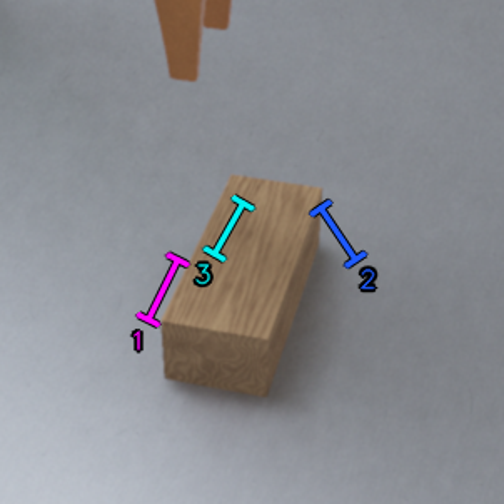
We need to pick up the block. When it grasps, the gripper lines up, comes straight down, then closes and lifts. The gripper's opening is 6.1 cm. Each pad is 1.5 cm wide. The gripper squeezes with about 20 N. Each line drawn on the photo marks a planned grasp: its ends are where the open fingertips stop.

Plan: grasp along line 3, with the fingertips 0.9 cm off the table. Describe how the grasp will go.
A finger hits the block on the way in.
